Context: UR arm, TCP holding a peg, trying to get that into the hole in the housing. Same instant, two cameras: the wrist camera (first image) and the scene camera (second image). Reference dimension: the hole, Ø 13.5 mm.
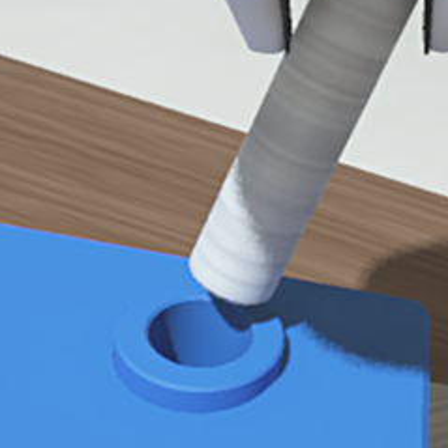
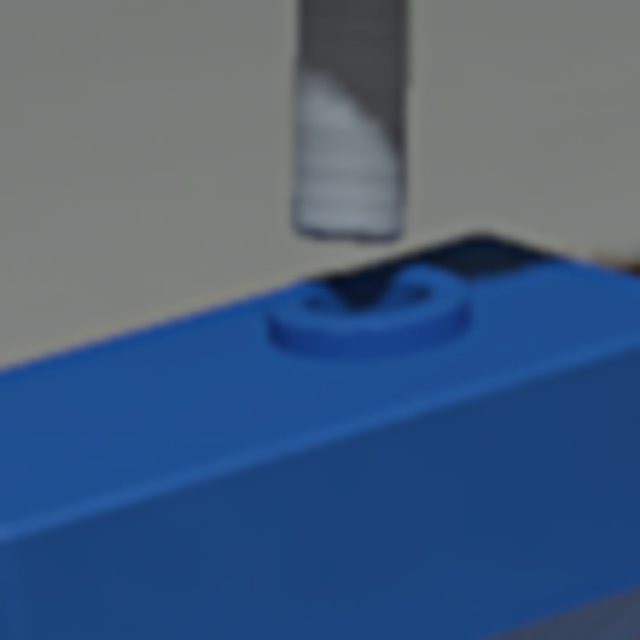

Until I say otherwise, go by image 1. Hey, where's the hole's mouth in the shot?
(201, 329)
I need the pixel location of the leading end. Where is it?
(229, 281)
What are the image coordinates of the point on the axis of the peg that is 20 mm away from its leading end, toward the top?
(289, 154)
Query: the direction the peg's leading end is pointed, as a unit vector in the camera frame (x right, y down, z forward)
[-0.43, 0.87, 0.26]
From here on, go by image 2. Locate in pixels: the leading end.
(348, 240)
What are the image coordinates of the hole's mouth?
(366, 295)
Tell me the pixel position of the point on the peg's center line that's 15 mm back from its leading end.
(351, 96)
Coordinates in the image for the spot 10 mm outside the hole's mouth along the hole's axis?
(355, 202)
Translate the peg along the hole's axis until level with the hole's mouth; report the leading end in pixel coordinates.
(353, 281)
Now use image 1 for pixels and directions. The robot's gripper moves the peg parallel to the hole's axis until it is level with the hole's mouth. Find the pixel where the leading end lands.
(225, 308)
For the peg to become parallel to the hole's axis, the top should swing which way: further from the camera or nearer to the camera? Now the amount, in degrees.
5° nearer
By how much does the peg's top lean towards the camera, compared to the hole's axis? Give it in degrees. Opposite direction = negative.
-5
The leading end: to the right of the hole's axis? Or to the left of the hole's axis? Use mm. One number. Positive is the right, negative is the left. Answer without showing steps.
+2.8
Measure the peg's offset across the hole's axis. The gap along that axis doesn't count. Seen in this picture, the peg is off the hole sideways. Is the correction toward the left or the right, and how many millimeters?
Toward the left, 2.8 mm
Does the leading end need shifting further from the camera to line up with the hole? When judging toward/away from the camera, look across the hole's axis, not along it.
no
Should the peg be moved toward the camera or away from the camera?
toward the camera
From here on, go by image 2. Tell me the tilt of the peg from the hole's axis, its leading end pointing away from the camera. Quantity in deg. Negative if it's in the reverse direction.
-15
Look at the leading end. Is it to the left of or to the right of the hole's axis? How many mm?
1.2 mm left
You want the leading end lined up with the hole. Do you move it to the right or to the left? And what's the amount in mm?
1.2 mm right
